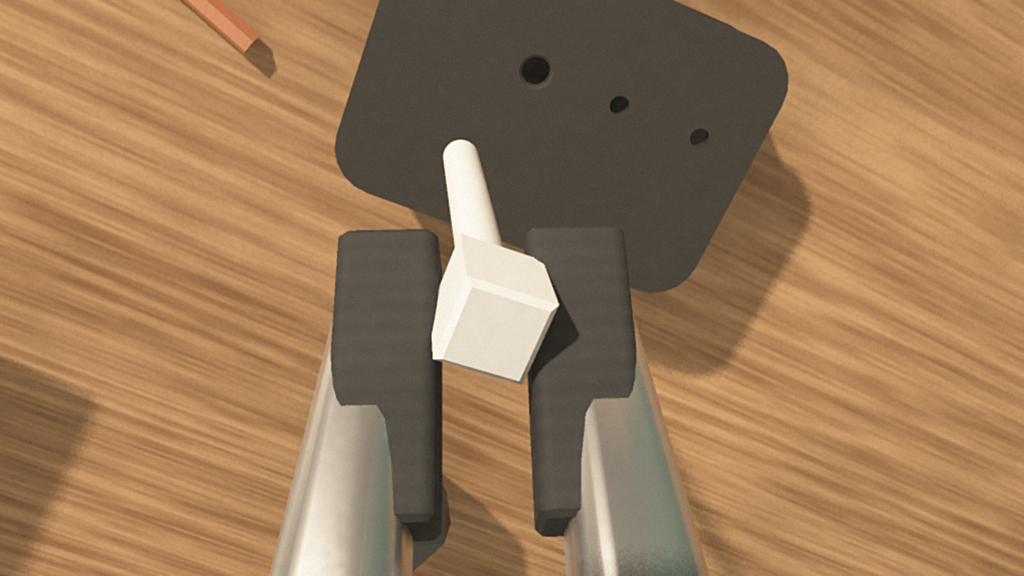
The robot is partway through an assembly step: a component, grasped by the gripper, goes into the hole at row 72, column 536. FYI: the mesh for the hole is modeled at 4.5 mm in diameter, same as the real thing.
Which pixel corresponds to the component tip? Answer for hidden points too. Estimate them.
[460, 155]
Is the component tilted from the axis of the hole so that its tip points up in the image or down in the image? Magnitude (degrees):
0 degrees
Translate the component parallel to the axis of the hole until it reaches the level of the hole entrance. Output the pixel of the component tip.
[463, 101]
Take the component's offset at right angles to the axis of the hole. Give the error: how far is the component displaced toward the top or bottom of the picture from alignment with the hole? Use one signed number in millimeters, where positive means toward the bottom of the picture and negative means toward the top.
+4.5 mm
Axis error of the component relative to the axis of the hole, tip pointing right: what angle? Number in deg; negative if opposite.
-4
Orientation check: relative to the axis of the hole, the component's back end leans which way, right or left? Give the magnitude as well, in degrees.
4 degrees right
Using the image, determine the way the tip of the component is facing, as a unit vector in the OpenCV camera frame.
[-0.11, -0.42, 0.90]
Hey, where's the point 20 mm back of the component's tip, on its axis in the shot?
[471, 210]
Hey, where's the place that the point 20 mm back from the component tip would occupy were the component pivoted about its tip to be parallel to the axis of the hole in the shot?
[457, 211]
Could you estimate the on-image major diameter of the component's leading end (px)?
25
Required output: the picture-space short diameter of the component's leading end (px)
24
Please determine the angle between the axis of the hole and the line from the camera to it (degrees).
11
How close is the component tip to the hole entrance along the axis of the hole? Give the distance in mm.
Unclear from nearly end-on: probably 24 to 38 mm. A look from the side would settle it.
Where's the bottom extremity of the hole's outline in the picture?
[536, 86]
